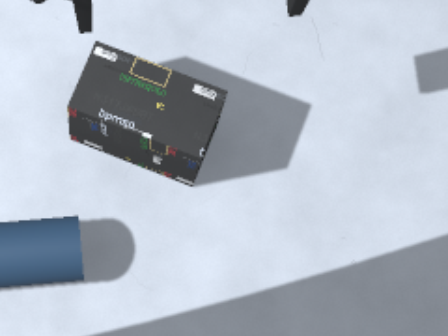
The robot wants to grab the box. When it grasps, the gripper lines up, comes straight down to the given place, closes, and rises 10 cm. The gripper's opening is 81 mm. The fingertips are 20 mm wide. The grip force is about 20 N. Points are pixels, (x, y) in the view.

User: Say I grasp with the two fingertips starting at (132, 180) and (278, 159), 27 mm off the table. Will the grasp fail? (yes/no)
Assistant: yes
